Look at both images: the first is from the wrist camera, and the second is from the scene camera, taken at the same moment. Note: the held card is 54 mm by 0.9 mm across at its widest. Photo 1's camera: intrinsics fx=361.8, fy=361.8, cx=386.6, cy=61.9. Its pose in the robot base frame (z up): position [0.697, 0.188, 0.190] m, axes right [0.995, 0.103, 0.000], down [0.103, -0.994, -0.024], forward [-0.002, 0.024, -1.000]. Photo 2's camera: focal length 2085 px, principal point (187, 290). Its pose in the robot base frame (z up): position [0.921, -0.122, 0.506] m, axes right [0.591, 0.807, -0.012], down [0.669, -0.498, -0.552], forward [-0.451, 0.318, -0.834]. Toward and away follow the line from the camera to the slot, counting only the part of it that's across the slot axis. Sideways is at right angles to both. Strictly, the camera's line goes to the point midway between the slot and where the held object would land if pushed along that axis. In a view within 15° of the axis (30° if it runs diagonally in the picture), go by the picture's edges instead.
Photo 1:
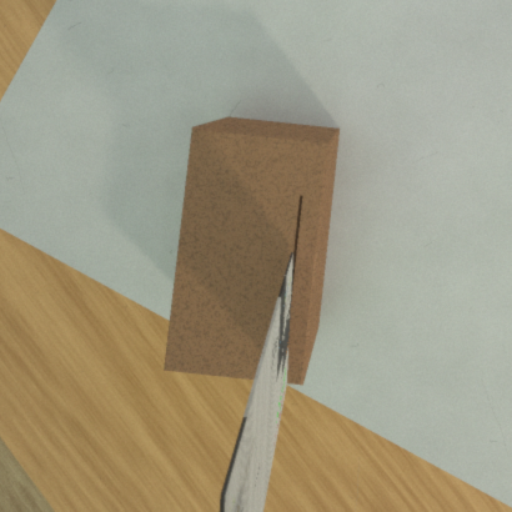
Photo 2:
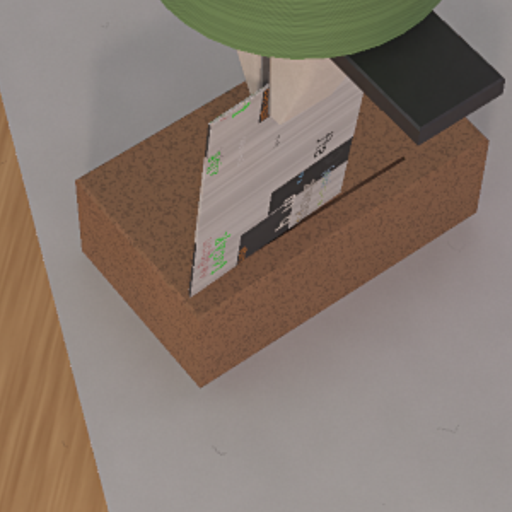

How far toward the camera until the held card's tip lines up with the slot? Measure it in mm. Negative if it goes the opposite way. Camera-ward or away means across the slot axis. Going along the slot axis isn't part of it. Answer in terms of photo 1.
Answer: 22
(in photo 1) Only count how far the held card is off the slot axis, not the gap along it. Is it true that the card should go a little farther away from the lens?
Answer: No
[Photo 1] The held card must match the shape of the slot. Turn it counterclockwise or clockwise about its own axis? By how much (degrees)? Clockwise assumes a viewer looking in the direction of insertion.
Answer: Clockwise, 3.3°
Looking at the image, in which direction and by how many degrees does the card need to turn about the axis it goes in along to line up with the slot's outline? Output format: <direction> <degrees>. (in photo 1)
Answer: clockwise 3.3
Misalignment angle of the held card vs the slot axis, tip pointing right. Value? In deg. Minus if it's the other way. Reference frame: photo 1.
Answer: -6.3
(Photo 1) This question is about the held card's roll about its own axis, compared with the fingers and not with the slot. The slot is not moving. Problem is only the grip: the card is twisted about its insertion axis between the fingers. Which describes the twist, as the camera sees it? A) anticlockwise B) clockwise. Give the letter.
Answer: A
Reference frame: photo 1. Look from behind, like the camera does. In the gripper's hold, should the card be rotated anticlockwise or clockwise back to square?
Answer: It should be rotated clockwise by 3.3 degrees.
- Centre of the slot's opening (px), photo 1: (294, 260)
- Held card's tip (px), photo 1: (289, 317)
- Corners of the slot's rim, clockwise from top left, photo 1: (299, 197), (302, 198), (288, 323), (285, 323)
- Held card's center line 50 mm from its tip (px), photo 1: (261, 442)
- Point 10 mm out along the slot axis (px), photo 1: (287, 273)
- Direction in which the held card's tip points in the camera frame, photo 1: [-0.11, 0.01, 0.99]
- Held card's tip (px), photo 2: (265, 243)
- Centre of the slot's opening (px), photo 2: (328, 204)
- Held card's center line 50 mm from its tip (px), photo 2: (282, 146)
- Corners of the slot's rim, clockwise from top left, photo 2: (252, 249), (400, 157), (403, 160), (255, 252)
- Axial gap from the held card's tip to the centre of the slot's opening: 2 mm
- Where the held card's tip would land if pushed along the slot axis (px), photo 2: (265, 246)
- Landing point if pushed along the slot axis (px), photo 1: (290, 315)
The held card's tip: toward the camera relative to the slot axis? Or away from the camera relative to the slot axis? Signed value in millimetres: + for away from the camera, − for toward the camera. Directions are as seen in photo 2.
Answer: -15
